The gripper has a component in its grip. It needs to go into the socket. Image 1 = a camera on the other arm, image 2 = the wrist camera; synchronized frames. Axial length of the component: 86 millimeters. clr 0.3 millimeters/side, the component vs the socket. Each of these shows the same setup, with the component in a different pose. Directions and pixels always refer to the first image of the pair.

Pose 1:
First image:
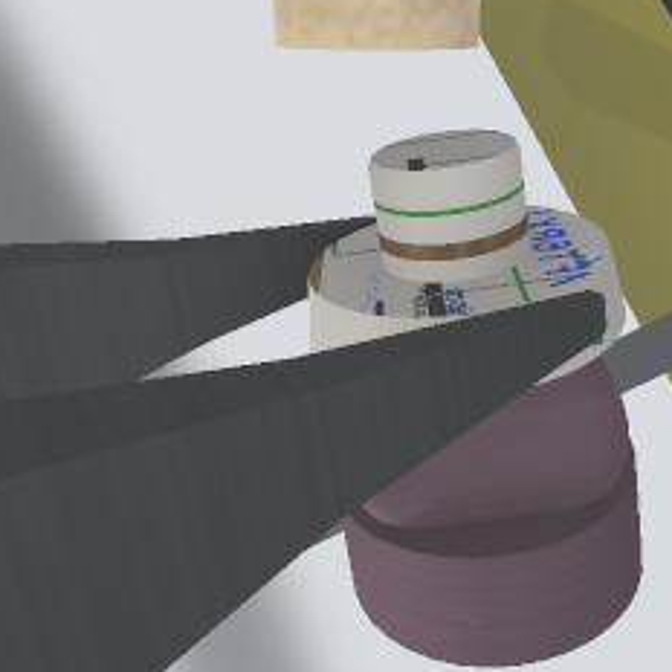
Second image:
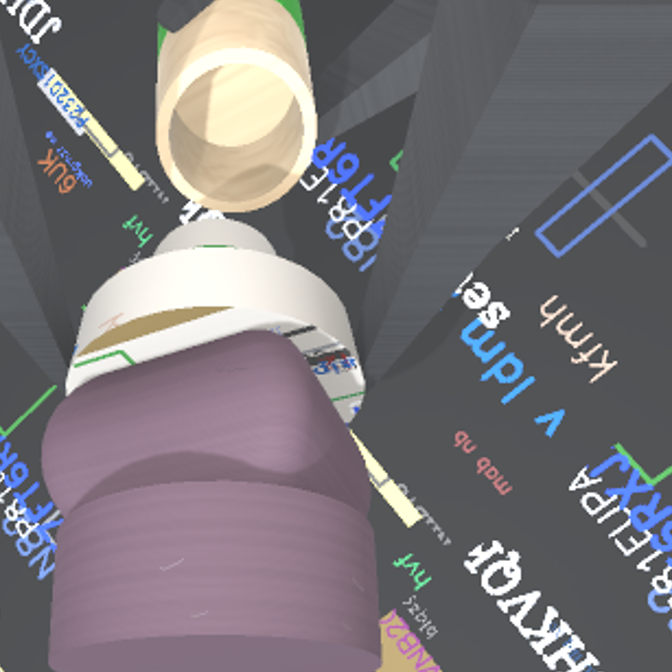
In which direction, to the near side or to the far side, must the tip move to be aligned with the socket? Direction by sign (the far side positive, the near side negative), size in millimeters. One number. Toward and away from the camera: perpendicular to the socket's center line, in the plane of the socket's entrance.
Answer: -11.3
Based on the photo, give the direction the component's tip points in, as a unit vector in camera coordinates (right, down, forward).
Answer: [-0.14, -0.94, -0.31]
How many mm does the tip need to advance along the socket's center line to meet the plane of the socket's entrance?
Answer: 18.0 mm

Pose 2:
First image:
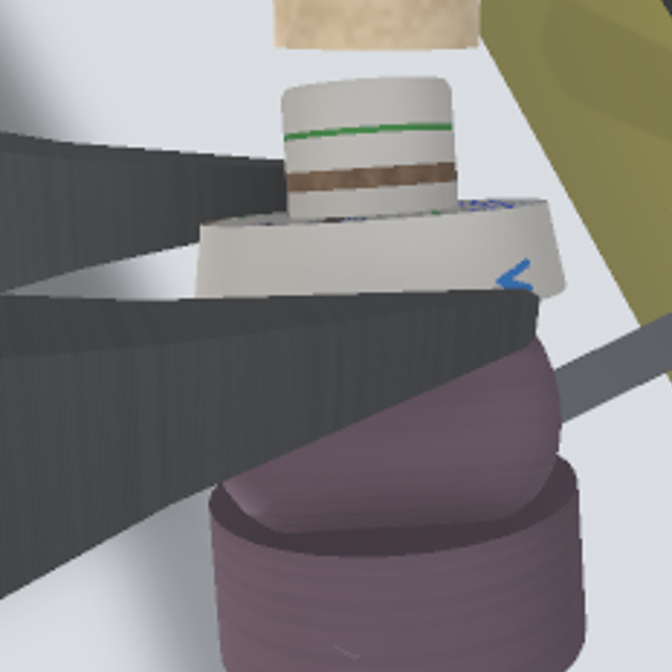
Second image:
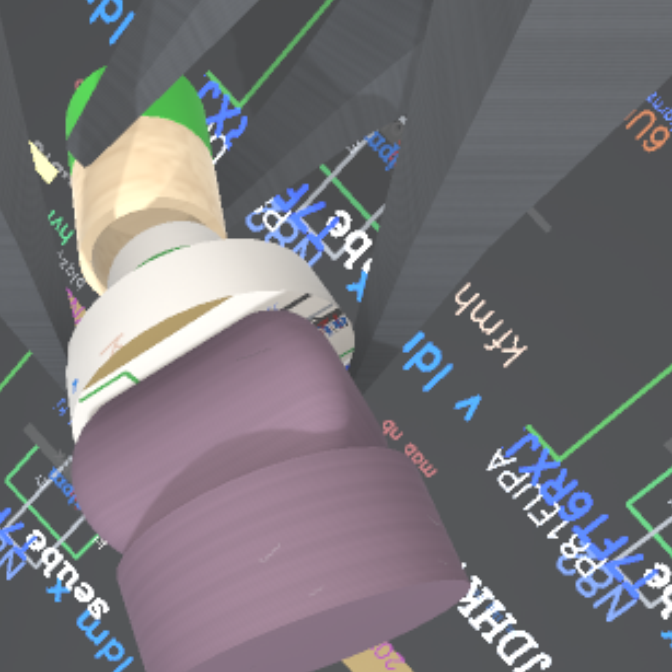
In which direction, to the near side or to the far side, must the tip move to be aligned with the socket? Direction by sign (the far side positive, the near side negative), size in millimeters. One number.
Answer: 3.1
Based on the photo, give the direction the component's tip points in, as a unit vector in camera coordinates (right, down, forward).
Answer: [-0.07, -1.00, -0.05]
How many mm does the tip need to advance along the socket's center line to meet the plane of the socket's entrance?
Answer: 6.1 mm

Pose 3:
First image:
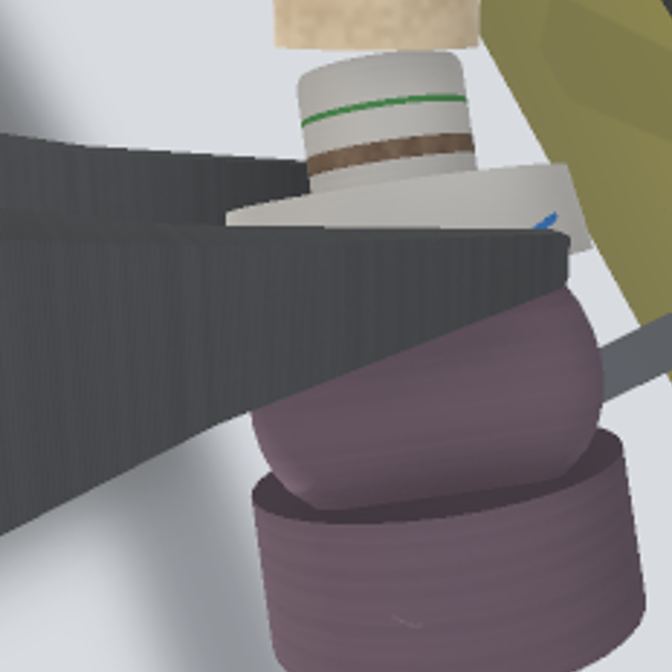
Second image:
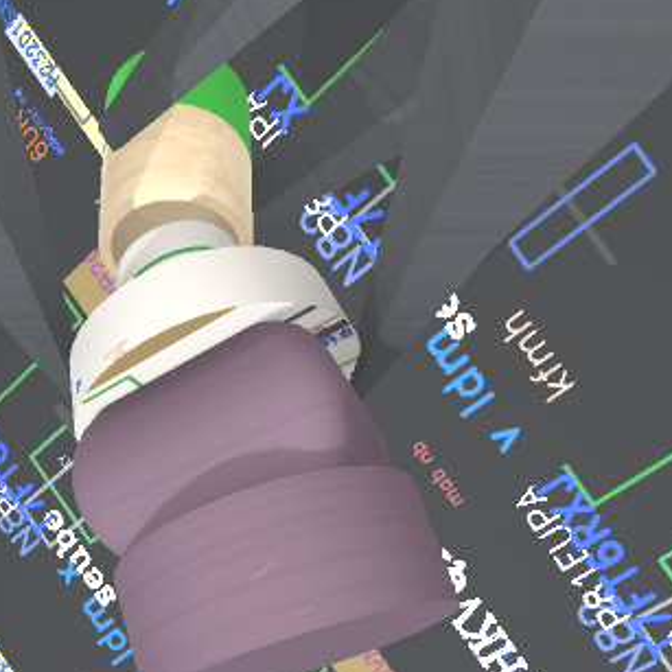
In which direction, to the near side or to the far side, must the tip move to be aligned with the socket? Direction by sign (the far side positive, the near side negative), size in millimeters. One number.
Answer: -0.2
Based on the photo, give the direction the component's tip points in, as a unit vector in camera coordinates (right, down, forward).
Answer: [-0.14, -0.99, 0.02]
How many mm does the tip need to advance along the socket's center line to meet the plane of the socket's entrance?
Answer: 3.7 mm
